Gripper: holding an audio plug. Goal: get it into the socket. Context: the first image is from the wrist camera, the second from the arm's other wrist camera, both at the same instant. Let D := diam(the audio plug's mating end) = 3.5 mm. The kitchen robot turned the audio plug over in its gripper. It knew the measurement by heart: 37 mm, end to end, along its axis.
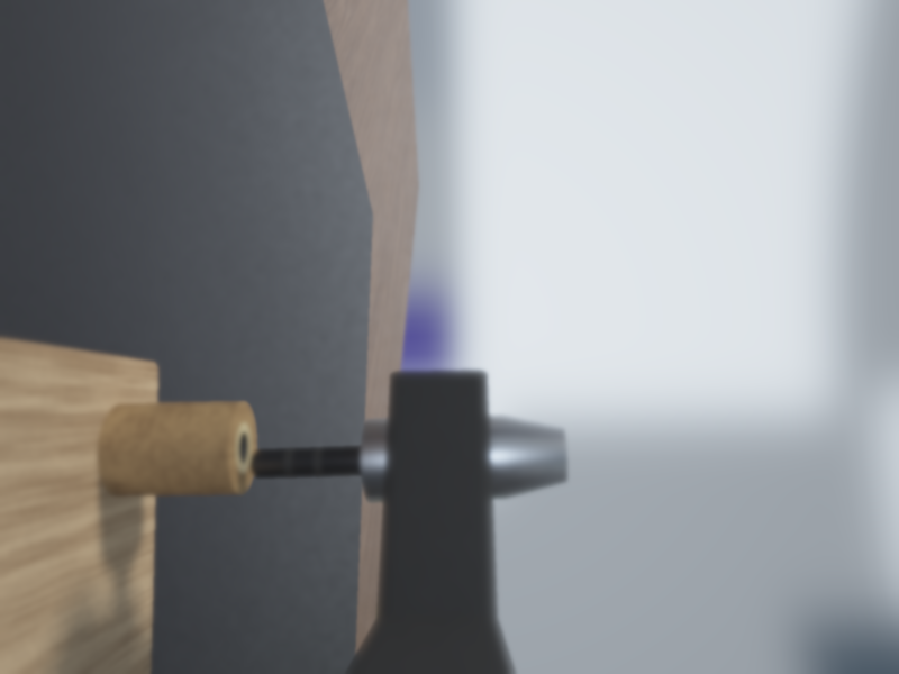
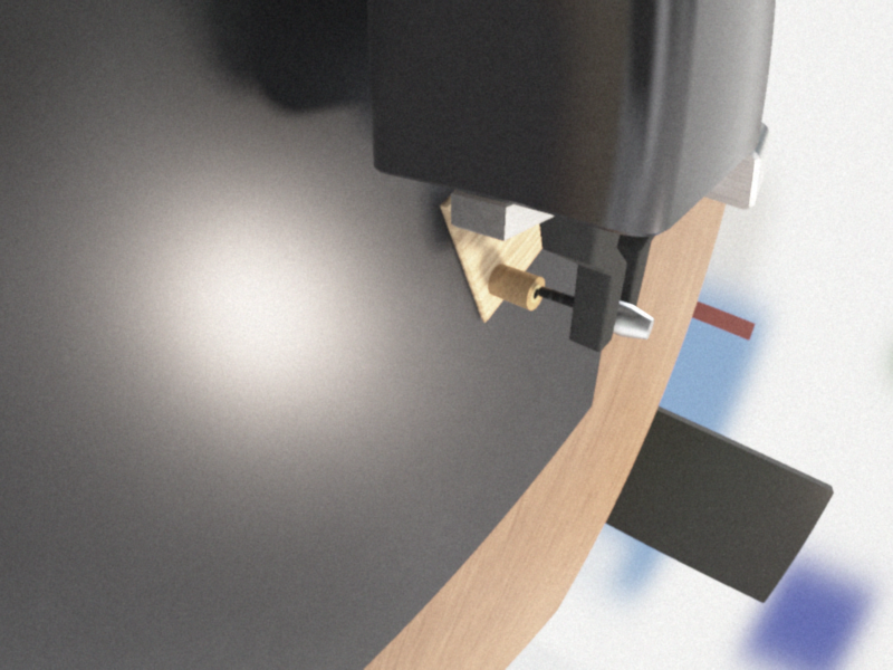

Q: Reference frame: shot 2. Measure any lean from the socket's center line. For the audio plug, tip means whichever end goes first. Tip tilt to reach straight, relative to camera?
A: 2.6° away from the camera.

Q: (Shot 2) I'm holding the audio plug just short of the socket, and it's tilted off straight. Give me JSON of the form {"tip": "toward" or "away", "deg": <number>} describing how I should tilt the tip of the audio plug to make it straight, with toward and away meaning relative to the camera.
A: {"tip": "away", "deg": 2.6}

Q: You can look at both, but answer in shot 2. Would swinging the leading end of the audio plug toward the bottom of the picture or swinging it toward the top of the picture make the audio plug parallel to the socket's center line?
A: Up

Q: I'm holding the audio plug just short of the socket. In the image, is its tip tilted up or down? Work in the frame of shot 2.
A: Down

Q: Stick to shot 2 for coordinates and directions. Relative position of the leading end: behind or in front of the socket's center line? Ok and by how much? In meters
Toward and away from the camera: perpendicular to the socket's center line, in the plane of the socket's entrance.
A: In front, 0.0015 m

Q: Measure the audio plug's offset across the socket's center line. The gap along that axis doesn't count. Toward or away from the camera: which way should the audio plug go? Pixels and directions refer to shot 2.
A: Away from the camera

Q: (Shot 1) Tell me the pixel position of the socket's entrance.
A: x=243, y=447

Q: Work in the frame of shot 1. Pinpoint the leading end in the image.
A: x=253, y=464

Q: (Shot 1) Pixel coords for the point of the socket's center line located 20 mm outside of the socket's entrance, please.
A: x=409, y=445

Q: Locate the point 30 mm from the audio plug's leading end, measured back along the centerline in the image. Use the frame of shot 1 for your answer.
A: x=505, y=456

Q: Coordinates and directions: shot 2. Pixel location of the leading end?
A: x=539, y=290

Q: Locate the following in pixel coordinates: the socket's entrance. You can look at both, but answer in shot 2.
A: x=536, y=293

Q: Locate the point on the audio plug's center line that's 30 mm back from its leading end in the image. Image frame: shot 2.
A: x=628, y=321

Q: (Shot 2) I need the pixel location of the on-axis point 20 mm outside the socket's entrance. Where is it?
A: x=592, y=315

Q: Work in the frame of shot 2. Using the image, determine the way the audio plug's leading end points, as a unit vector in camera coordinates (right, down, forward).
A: [-0.80, -0.33, 0.50]

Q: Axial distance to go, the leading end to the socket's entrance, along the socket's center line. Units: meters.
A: 0.0014 m

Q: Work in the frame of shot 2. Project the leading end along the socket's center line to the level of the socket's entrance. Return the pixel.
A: x=535, y=289

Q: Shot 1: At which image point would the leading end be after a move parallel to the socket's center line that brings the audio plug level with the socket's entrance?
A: x=242, y=464

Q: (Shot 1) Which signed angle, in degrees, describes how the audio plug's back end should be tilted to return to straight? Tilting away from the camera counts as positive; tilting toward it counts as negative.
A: +3.1°

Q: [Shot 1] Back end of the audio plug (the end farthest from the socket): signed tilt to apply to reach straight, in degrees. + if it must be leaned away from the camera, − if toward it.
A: 3.1°
